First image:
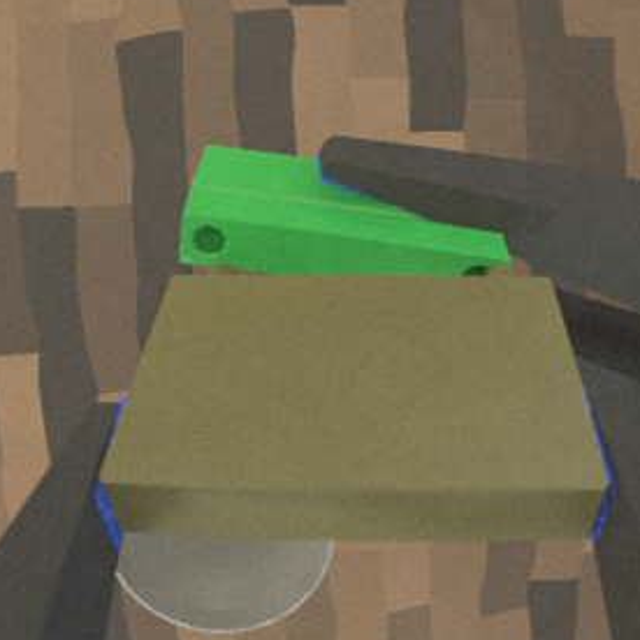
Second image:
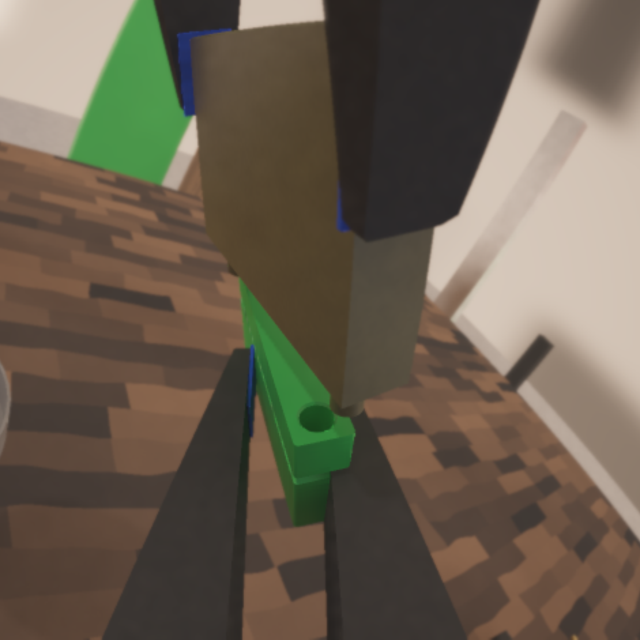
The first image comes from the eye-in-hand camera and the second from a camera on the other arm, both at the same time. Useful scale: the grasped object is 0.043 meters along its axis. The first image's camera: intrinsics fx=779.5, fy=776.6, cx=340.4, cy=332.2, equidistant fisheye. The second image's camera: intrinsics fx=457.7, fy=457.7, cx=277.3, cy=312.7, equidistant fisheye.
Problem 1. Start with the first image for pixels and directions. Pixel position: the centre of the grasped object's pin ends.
x=361, y=273
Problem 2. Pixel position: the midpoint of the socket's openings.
x=346, y=260
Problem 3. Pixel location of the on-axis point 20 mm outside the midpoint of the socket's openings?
x=347, y=352
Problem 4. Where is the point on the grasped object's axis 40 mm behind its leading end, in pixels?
x=352, y=494
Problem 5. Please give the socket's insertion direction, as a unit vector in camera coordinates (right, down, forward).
[0.00, -0.63, 0.78]
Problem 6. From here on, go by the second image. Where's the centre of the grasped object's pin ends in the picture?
x=282, y=327
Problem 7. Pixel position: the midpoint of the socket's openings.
x=283, y=327
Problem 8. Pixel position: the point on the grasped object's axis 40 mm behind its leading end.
x=275, y=52
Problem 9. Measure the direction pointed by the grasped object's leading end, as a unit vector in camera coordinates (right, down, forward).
[0.03, 0.83, 0.55]
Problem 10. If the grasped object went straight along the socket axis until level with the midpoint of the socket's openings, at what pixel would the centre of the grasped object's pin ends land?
x=282, y=336
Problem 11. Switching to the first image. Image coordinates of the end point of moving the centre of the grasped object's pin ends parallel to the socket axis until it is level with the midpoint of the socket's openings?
x=361, y=266
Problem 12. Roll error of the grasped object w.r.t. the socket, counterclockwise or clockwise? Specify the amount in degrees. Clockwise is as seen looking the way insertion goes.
counterclockwise, 11°
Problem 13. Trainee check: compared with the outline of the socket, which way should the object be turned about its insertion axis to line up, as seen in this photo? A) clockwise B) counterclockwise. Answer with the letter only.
A
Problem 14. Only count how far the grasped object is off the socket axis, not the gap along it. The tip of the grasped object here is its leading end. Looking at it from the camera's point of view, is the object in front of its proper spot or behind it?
behind
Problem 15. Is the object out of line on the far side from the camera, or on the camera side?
On the far side from the camera, 1.1 mm.
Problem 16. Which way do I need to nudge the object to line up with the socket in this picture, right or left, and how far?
Left, 2.1 mm
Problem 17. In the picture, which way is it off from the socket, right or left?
right
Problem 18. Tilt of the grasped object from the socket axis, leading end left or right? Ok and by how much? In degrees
right, 3°
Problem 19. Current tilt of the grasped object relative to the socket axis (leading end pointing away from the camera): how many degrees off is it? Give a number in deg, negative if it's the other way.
1
